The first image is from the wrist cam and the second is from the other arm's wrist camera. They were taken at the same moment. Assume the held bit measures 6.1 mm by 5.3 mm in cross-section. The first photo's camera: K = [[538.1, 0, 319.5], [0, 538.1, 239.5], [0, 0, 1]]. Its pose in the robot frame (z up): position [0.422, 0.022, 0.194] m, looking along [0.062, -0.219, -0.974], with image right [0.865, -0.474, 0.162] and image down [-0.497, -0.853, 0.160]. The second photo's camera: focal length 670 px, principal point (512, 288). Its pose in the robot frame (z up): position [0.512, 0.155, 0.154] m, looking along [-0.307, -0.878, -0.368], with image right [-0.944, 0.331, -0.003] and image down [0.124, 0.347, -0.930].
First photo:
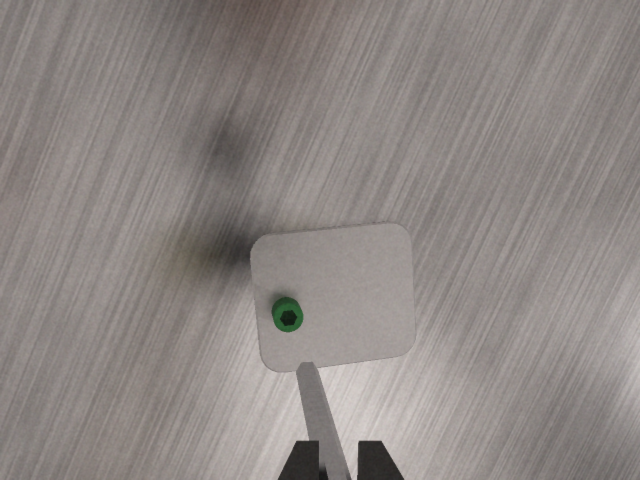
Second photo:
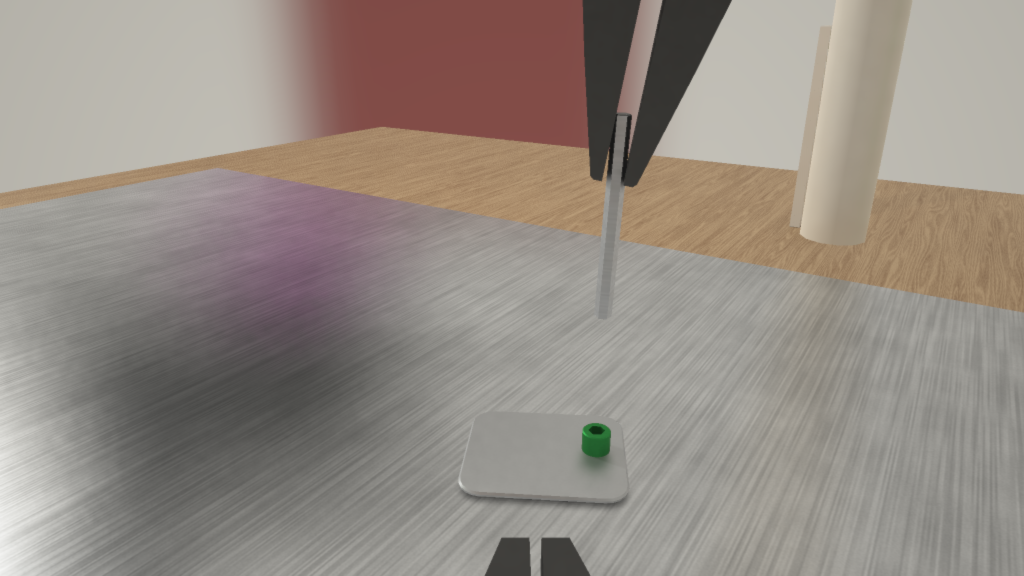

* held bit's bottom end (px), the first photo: (306, 370)
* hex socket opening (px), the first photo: (288, 318)
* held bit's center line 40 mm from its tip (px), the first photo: (326, 449)
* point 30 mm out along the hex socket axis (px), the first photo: (299, 348)
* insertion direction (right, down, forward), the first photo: [-0.16, -0.16, 0.97]
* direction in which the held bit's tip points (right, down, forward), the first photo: [-0.12, -0.15, 0.98]
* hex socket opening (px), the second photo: (596, 430)
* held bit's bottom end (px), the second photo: (602, 316)
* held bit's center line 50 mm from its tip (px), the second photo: (616, 176)
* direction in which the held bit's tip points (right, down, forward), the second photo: [-0.04, 0.92, 0.39]
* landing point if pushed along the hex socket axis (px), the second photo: (596, 430)
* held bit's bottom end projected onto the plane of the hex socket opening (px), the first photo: (288, 318)
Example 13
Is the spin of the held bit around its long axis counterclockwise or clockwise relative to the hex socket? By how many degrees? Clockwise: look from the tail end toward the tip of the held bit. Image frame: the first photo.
clockwise, 3.6°
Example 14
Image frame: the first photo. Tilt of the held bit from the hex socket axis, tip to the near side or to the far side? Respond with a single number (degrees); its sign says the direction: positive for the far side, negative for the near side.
1.5
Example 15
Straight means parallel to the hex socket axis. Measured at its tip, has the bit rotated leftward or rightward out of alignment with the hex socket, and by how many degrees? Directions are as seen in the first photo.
Rightward, 2.0°
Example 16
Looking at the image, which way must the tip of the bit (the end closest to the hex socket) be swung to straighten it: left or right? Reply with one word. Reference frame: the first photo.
left
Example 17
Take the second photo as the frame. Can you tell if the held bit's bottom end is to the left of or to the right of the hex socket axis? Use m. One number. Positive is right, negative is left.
0.0000
